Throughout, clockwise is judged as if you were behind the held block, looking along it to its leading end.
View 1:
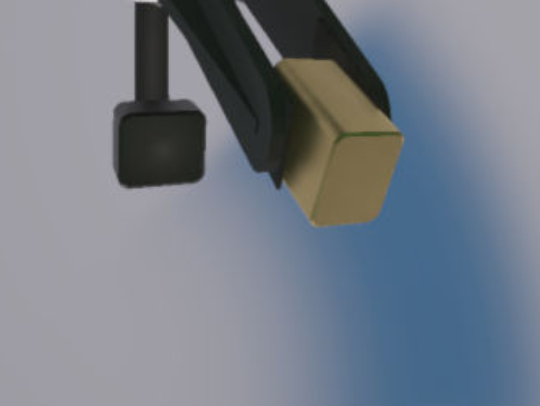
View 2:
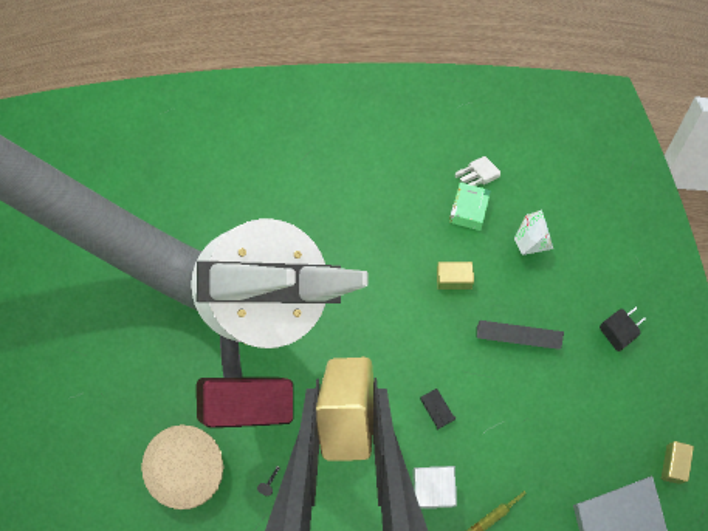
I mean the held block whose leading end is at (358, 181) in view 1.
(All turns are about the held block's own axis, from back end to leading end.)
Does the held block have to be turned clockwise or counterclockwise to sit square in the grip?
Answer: Clockwise

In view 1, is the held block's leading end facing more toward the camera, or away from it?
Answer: Toward

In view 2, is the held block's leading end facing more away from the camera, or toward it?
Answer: Away

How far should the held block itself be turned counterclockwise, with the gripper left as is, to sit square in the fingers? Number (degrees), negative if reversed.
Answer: -6
